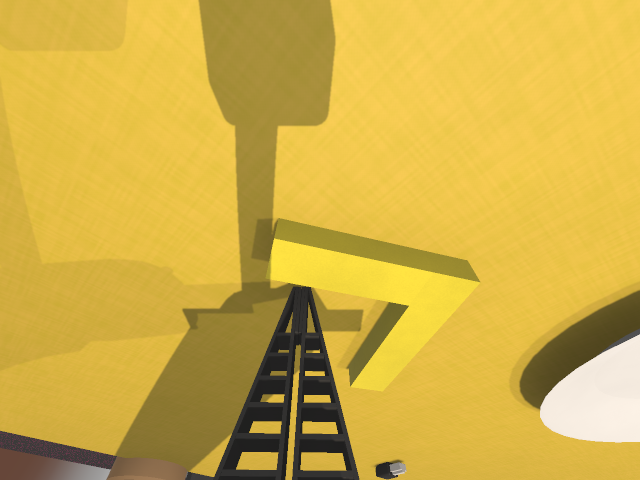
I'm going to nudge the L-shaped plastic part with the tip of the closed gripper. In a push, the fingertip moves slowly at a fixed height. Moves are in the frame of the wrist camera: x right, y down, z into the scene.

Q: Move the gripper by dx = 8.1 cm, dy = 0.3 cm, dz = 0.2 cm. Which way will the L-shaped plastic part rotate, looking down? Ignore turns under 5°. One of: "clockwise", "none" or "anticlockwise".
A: clockwise
